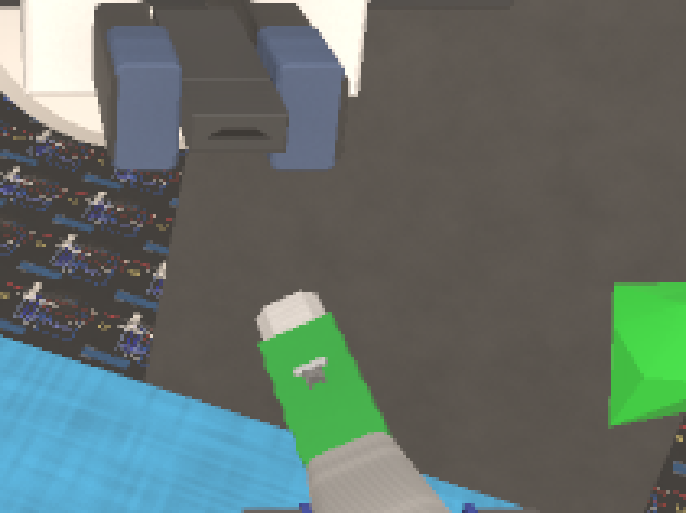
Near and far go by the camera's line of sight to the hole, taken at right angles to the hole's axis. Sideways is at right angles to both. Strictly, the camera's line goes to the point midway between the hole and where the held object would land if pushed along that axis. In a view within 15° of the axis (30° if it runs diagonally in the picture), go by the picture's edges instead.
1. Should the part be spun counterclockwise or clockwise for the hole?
Clockwise
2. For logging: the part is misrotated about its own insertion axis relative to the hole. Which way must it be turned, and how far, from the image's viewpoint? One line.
clockwise 27 degrees
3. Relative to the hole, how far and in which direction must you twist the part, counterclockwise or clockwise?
Twist it 27° clockwise.
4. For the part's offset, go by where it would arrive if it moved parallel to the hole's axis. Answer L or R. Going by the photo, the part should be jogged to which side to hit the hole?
R
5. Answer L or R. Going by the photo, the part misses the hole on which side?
L
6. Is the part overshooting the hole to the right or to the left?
left
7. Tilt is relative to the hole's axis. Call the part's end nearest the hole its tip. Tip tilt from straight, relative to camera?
2° away from the camera.
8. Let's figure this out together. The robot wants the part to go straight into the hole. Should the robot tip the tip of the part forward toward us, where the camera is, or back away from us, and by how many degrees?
Forward toward us, 2 degrees.
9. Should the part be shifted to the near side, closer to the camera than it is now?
Yes
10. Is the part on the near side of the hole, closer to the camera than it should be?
No
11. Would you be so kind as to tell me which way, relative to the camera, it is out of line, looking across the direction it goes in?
Away from the camera
